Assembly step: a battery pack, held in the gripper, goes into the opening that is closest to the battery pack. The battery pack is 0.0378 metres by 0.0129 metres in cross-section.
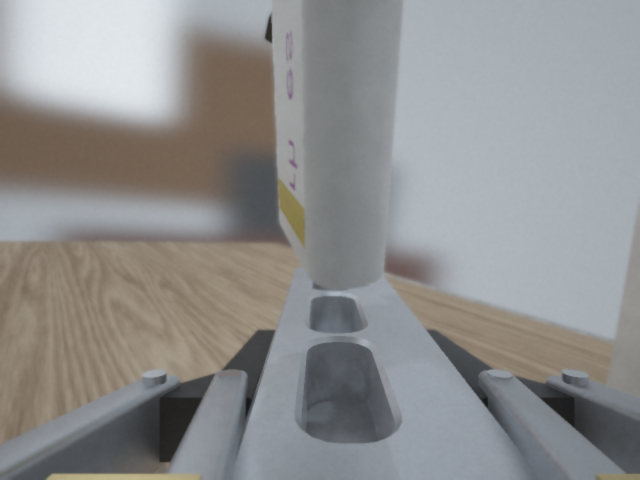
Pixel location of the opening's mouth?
x=342, y=375
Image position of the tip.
x=322, y=246
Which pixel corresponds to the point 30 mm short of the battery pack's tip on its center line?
x=323, y=82
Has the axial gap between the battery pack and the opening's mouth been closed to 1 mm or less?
no
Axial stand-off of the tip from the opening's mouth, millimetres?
28.2 mm
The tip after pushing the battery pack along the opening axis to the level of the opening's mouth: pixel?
x=322, y=380
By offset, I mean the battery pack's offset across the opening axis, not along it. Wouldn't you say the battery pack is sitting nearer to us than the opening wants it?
Yes
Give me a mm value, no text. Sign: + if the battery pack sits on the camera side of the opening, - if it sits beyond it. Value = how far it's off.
2.3
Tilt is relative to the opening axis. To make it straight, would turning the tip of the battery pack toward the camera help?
Yes
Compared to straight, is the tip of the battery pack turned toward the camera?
No
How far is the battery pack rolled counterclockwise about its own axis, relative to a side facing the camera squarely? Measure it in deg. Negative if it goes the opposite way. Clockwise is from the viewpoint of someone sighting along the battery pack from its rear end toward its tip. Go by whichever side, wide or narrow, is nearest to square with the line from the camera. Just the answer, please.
16
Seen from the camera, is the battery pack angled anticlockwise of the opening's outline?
Yes
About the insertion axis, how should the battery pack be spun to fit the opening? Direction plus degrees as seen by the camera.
CW 15°
